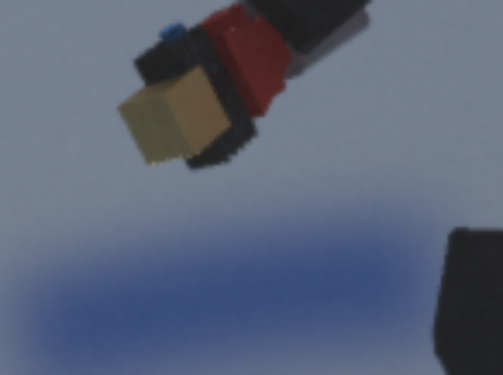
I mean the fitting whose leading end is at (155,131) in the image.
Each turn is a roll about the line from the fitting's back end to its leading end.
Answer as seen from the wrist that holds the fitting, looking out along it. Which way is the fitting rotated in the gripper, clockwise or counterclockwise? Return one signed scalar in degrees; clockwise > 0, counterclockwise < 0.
-19
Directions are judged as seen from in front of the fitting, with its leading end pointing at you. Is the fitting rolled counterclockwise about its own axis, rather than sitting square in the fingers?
no
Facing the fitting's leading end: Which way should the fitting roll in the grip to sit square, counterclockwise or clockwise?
counterclockwise
